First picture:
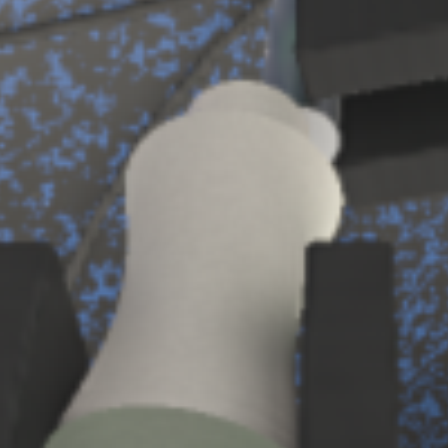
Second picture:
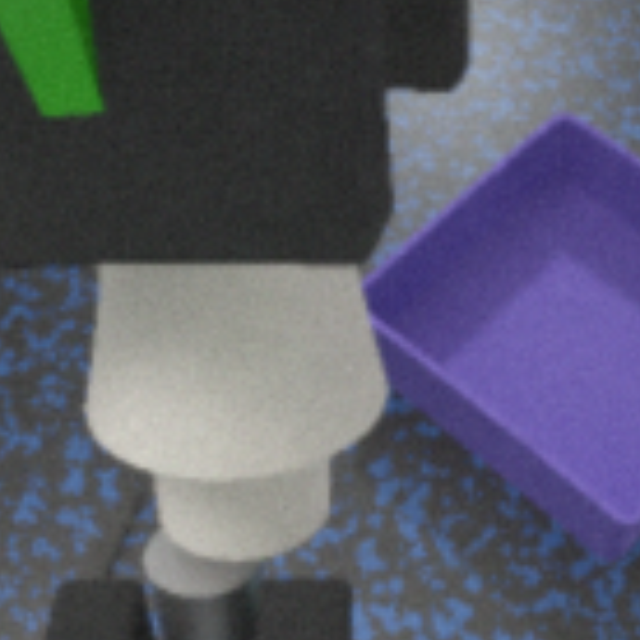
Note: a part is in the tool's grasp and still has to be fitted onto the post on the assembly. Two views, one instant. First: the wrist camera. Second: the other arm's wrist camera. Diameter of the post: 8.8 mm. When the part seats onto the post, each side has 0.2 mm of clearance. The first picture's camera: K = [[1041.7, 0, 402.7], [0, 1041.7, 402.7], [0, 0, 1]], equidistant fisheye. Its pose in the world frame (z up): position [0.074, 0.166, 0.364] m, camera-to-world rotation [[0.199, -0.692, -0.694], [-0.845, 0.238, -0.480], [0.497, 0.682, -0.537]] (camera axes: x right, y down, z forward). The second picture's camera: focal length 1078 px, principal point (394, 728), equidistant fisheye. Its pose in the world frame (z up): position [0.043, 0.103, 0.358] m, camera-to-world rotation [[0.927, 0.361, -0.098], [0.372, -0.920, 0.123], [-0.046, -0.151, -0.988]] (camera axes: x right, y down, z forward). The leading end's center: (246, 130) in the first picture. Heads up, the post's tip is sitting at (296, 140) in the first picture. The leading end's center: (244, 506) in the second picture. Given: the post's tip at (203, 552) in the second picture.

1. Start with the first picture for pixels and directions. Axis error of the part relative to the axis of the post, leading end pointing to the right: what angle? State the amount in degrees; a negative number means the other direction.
3
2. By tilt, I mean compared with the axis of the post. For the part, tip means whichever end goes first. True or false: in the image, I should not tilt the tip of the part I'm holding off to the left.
False
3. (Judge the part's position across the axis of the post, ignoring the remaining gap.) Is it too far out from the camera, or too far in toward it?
Too far in toward the camera, 1 mm.
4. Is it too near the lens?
Yes
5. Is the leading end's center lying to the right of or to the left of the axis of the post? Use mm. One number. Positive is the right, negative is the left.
-5
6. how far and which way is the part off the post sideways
5 mm left
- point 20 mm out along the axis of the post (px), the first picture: (285, 278)
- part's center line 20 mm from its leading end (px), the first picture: (217, 268)
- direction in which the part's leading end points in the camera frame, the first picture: [0.02, -0.79, 0.61]
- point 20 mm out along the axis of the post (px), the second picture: (171, 318)
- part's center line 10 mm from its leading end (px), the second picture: (236, 395)
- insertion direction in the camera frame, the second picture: [-0.02, 0.60, 0.80]
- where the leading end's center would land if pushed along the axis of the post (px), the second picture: (245, 511)
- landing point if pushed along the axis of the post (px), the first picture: (247, 128)
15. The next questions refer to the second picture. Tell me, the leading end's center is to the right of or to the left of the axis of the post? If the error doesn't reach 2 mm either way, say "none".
right
